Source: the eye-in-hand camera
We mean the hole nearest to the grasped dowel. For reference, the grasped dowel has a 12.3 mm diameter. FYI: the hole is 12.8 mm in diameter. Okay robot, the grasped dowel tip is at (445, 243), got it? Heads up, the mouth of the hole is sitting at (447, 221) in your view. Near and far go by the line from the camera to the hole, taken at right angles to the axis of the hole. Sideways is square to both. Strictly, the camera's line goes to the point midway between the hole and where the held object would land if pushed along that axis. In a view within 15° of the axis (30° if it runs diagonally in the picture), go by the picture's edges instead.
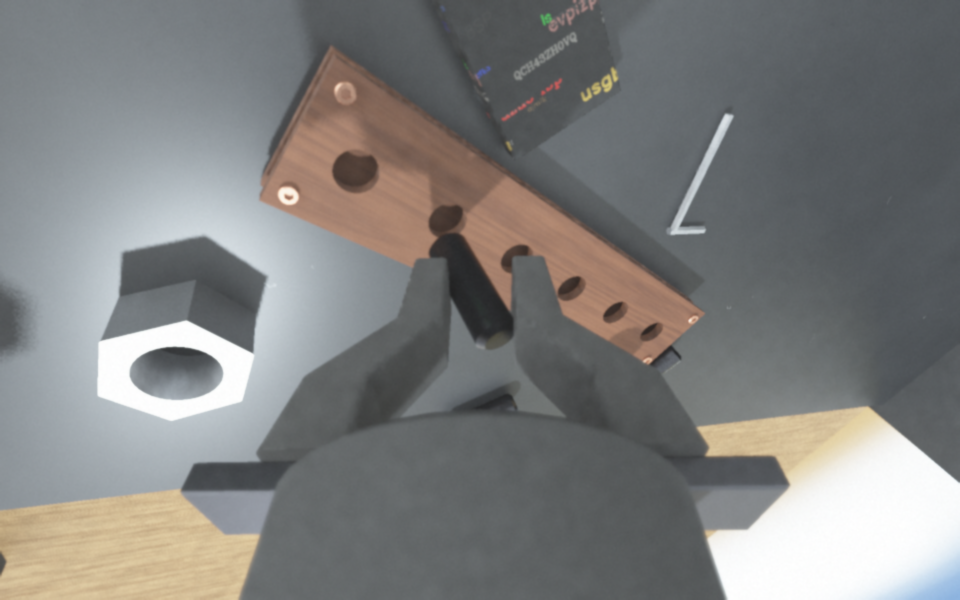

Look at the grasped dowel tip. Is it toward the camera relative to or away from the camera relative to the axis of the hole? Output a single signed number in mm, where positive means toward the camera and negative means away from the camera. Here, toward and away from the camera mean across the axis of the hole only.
-0.3

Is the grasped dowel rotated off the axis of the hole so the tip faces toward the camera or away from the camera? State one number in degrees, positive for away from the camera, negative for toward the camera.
-15
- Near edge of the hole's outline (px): (440, 206)
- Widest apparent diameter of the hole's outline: 40 px
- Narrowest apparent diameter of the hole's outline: 33 px
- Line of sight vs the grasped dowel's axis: 52°
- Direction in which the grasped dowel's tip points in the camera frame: [-0.43, -0.75, 0.50]
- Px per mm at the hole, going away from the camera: 2.7
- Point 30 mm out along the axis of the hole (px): (477, 277)
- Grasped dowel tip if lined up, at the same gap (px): (456, 237)
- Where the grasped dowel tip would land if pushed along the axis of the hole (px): (437, 227)
